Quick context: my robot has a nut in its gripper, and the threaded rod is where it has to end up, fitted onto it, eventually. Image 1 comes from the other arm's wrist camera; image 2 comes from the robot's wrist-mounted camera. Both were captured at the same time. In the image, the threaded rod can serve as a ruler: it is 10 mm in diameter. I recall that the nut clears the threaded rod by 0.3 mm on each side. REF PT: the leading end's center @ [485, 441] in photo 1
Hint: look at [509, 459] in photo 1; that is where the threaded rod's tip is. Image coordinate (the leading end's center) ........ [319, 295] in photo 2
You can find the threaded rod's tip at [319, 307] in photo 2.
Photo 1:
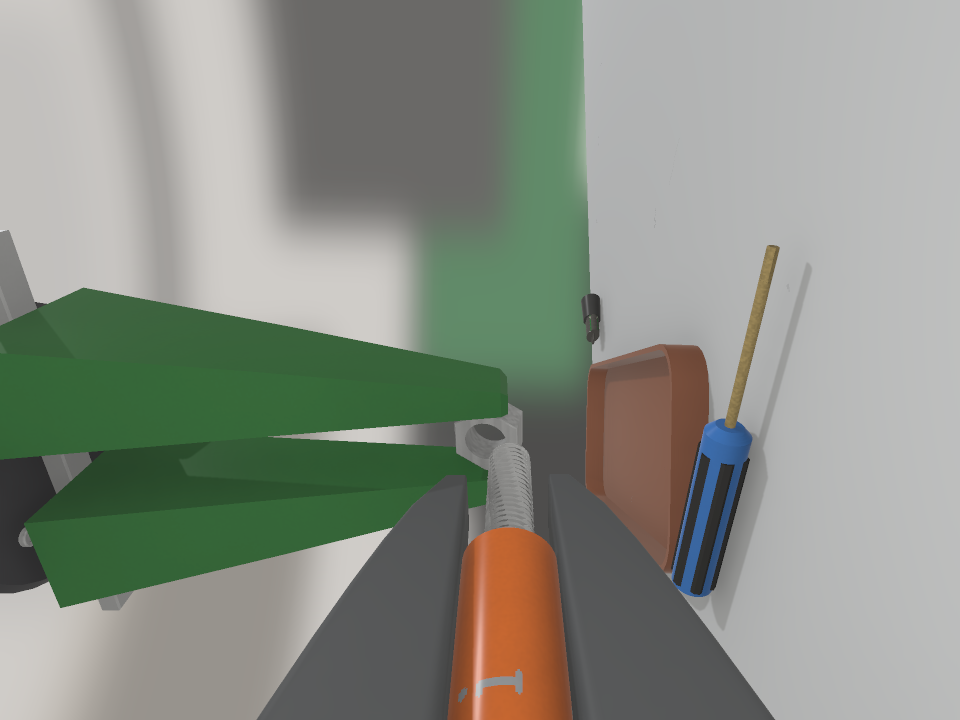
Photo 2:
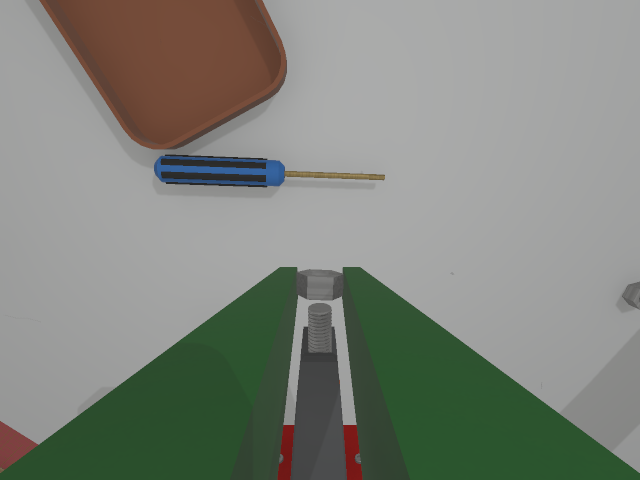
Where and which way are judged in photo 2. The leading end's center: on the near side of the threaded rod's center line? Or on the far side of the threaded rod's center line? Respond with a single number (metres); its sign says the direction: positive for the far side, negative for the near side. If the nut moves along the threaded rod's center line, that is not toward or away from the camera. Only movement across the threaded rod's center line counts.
-0.0060
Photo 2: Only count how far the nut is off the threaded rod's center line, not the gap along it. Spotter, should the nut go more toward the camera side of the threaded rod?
No
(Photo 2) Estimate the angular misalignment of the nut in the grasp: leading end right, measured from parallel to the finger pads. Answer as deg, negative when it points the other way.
-3
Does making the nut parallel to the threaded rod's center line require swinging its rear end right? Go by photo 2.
No
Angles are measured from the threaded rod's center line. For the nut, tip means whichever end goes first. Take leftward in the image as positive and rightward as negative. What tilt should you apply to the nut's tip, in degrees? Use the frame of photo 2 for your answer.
-3°
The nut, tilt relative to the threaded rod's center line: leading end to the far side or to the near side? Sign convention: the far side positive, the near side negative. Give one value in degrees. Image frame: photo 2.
-10
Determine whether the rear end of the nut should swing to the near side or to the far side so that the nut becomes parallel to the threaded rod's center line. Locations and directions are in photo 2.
Near side
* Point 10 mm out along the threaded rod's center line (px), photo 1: [509, 437]
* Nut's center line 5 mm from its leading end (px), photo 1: [489, 430]
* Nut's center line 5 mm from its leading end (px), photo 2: [320, 282]
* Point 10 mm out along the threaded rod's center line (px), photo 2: [319, 284]
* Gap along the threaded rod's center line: 0.0082 m
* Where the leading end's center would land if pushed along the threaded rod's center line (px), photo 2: [319, 314]
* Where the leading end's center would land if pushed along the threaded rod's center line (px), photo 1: [484, 459]
